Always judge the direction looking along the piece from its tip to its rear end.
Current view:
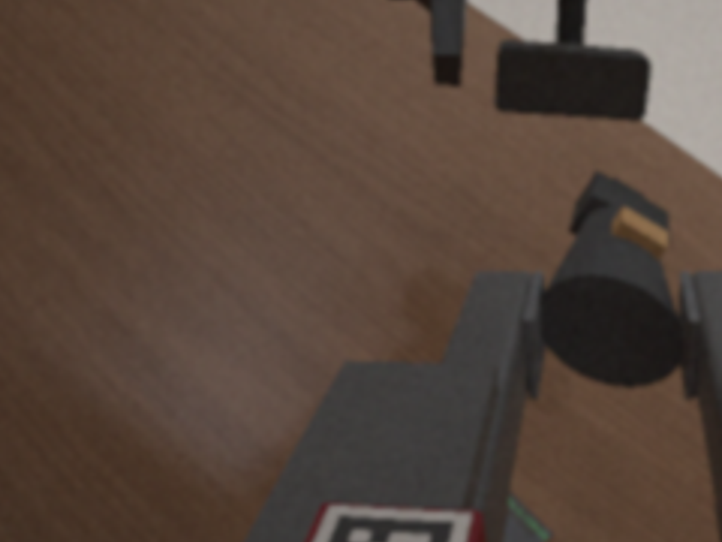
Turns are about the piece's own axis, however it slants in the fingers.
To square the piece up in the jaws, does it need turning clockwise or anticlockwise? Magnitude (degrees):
Clockwise, 31.6 degrees

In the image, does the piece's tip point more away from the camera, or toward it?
Away
